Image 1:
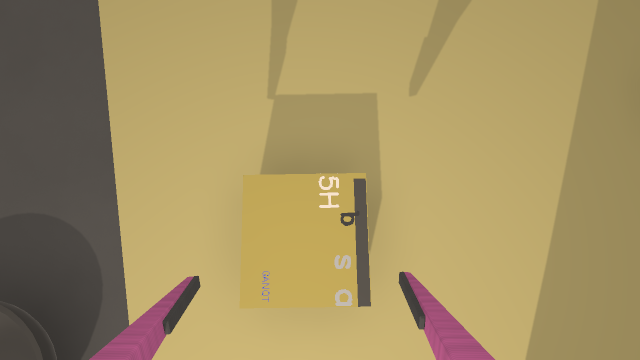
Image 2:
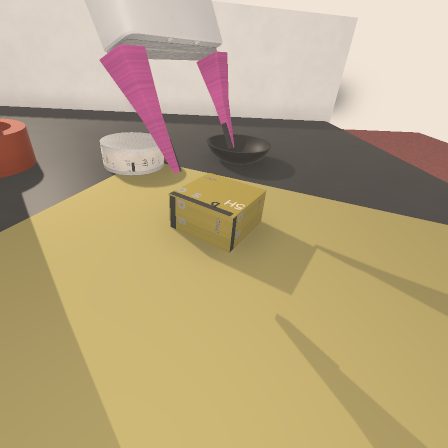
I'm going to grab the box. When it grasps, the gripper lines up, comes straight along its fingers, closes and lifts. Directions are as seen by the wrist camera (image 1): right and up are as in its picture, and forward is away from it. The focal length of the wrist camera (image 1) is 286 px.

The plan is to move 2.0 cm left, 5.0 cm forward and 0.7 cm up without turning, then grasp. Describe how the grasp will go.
A finger hits the box on the way in.

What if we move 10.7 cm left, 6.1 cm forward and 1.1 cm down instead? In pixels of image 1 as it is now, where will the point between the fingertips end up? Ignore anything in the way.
(136, 263)

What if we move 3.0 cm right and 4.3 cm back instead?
(398, 334)
